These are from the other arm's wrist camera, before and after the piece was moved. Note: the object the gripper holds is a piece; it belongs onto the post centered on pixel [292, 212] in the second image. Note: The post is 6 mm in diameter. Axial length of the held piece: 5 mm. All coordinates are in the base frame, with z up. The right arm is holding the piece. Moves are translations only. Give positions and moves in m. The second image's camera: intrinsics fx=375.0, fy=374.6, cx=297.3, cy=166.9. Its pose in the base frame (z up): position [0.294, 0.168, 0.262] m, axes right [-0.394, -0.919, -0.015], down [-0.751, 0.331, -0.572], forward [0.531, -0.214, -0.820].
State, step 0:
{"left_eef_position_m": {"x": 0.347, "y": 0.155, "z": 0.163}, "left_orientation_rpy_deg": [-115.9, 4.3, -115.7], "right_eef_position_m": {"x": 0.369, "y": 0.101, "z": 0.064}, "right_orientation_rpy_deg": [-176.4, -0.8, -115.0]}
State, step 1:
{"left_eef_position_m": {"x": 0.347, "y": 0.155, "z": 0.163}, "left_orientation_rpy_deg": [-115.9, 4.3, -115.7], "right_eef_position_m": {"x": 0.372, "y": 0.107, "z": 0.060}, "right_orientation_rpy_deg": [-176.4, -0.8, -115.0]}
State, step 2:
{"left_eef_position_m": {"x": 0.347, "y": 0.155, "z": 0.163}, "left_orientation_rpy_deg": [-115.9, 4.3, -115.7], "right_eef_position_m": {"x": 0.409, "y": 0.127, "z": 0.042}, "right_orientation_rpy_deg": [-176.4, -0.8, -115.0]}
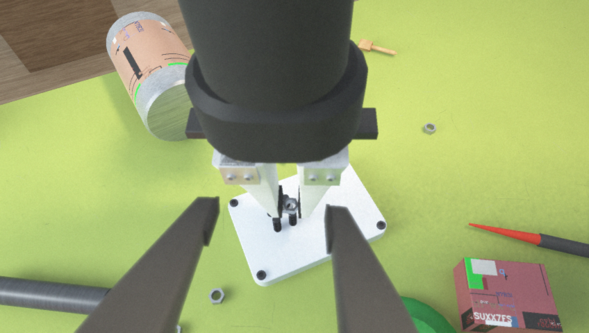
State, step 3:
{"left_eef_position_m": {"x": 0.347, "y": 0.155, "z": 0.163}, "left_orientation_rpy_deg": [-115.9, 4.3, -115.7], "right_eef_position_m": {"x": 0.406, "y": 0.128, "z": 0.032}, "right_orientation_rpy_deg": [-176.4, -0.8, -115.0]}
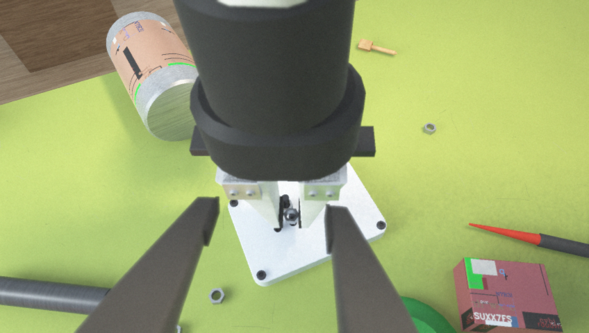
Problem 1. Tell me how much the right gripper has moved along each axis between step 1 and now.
{"x": 0.034, "y": 0.021, "z": -0.028}

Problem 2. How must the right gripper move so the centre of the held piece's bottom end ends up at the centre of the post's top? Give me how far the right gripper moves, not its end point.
{"x": 0.005, "y": -0.003, "z": -0.003}

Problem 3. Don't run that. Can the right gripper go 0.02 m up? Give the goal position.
{"x": 0.406, "y": 0.128, "z": 0.052}
